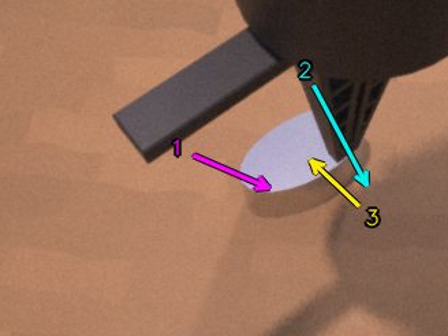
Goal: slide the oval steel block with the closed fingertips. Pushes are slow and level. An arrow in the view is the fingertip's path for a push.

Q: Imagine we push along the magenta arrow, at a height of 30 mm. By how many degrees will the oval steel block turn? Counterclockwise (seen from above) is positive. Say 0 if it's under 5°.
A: 22
